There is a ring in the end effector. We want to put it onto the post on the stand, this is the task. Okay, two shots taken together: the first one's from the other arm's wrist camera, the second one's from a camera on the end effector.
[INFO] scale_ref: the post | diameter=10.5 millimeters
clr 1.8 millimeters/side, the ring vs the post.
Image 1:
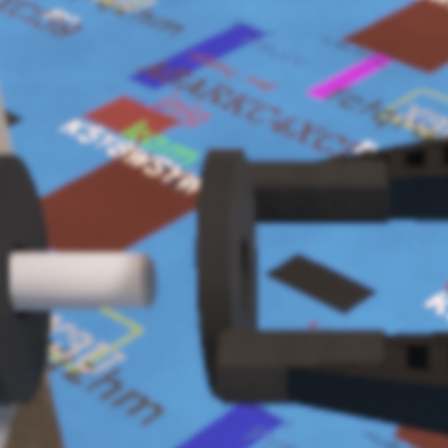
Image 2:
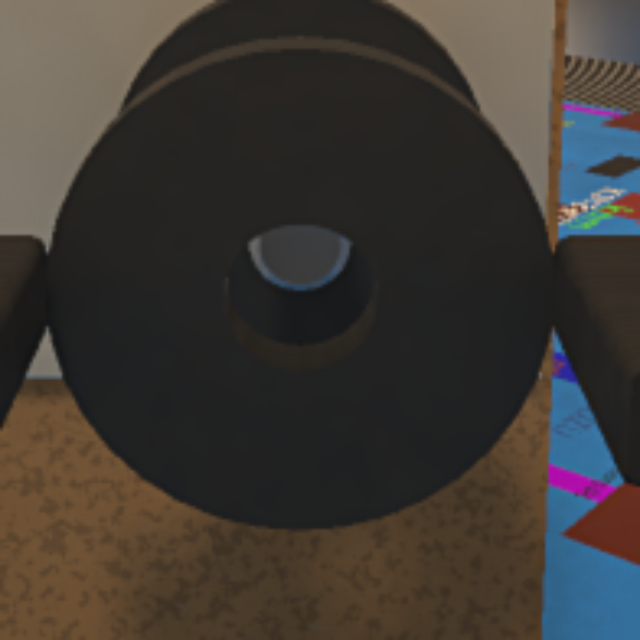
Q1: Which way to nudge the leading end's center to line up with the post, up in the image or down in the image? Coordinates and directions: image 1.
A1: down

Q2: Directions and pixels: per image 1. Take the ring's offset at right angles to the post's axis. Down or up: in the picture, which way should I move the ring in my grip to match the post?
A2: down

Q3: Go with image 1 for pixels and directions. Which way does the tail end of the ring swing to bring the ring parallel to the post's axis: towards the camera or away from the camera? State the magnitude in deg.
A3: 0°

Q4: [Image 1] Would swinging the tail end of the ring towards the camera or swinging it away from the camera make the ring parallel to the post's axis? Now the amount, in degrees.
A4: 0°

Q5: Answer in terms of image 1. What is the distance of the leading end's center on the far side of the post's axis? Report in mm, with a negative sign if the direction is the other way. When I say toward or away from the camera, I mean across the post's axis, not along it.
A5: -1

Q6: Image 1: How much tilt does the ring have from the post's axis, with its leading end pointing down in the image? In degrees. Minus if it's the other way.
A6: 0
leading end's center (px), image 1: [214, 275]
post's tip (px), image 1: [152, 280]
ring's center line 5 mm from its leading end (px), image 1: [240, 275]
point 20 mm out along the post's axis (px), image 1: [259, 280]
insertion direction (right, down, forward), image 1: [-1.00, 0.00, 0.00]
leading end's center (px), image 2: [300, 275]
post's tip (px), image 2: [300, 246]
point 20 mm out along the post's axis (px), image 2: [300, 321]
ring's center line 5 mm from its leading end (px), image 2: [300, 295]
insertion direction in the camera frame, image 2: [0.00, -0.21, 0.98]
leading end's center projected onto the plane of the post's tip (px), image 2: [300, 236]
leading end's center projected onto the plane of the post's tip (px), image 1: [151, 275]
